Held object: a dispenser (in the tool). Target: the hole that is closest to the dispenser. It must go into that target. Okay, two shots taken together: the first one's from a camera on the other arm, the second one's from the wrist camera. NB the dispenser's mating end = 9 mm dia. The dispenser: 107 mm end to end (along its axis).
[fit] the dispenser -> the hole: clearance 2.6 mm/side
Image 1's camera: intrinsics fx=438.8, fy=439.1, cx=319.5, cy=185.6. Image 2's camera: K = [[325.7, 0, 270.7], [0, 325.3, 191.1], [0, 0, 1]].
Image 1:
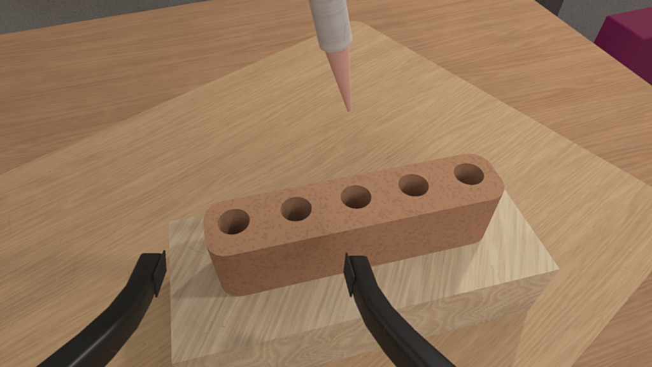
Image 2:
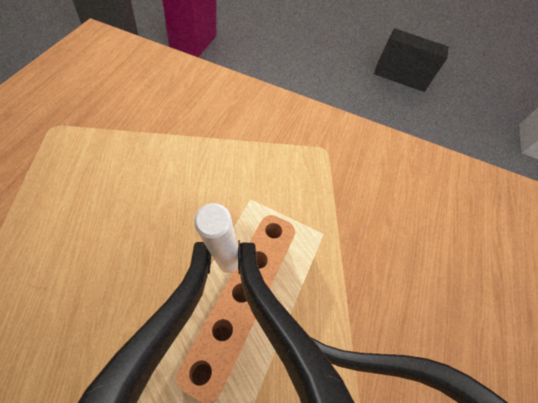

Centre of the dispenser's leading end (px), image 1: (349, 110)
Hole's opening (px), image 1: (356, 196)
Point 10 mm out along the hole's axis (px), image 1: (357, 182)
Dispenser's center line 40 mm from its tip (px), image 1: (331, 19)
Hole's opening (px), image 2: (241, 292)
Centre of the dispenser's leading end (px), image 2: (232, 270)
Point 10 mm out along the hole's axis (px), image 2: (242, 289)
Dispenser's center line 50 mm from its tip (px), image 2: (226, 254)
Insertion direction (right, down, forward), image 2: [-0.13, 0.53, 0.84]
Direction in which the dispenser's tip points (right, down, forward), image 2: [-0.05, 0.38, 0.93]
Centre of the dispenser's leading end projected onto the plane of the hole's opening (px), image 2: (230, 290)
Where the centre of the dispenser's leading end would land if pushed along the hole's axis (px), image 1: (346, 185)
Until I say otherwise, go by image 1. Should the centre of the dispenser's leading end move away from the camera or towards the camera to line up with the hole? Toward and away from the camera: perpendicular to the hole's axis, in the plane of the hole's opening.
Towards
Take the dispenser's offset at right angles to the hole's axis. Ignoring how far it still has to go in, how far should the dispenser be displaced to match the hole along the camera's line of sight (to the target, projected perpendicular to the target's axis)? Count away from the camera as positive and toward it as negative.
-6.9 mm
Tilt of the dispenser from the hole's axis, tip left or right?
Right
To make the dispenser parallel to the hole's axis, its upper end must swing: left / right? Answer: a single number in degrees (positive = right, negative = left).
10
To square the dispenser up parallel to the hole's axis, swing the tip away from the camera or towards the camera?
Towards
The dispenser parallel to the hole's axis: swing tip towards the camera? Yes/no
Yes
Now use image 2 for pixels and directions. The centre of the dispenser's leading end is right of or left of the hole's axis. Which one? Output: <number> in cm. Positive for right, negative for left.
-0.83
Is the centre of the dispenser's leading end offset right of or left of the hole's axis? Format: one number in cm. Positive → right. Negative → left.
-0.83
